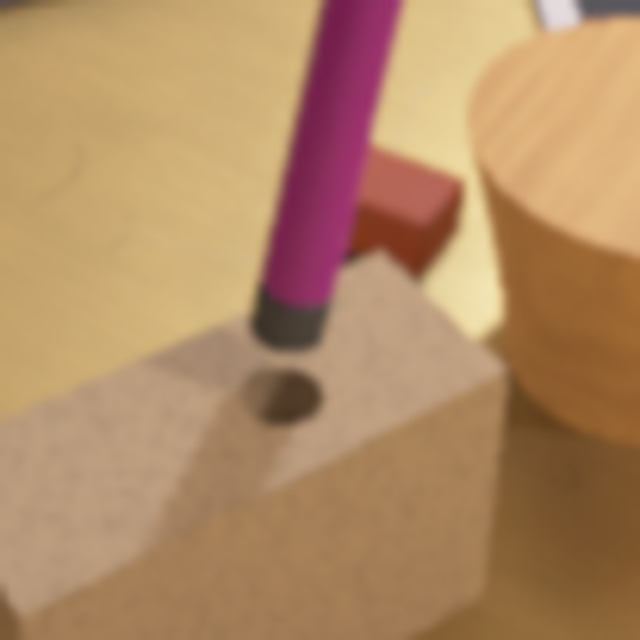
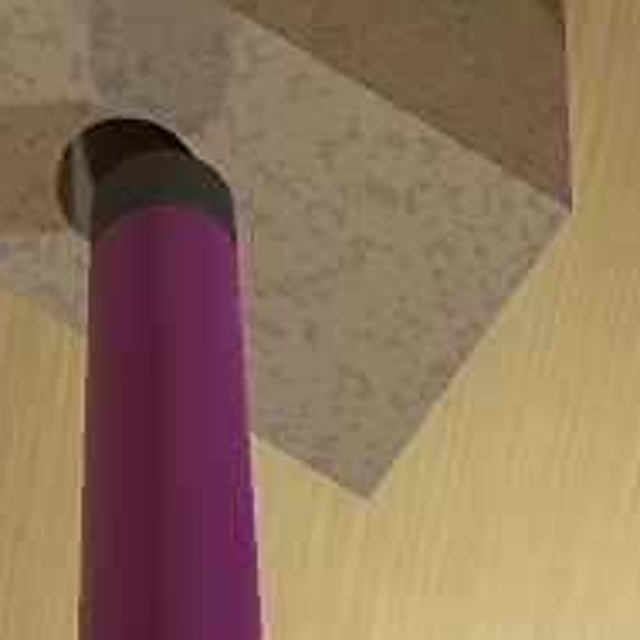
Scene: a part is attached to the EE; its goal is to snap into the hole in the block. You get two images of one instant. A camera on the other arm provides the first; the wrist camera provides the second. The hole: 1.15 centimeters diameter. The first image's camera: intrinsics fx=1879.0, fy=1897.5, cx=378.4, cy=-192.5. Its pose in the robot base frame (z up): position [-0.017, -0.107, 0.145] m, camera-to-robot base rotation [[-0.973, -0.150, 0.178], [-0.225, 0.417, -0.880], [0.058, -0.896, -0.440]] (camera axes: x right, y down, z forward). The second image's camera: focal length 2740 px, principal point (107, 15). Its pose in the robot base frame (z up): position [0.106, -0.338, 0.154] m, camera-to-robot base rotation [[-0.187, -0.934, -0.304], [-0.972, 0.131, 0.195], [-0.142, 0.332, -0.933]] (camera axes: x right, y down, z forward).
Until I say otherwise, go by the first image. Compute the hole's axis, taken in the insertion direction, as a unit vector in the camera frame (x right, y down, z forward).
[-0.06, 0.90, 0.44]
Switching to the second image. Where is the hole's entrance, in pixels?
(129, 187)
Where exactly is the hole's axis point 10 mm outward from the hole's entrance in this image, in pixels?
(111, 240)
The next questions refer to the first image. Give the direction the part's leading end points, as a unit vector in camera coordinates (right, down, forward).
[-0.21, 0.91, 0.36]
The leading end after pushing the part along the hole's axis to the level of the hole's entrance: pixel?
(282, 375)
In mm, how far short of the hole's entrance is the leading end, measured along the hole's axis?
7 mm
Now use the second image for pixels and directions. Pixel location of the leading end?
(162, 207)
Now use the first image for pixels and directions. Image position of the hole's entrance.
(282, 396)
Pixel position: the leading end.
(284, 334)
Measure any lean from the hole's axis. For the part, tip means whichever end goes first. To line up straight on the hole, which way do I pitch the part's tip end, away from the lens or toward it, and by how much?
Away from the lens, 4°
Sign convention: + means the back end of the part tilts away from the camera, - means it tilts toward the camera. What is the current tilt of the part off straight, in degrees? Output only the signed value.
+4
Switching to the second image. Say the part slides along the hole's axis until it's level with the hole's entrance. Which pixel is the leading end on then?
(174, 169)
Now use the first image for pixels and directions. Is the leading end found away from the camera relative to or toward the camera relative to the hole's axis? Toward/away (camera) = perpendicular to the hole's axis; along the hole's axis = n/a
Away
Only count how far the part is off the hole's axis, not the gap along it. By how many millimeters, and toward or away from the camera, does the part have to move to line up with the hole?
4 mm toward the camera.
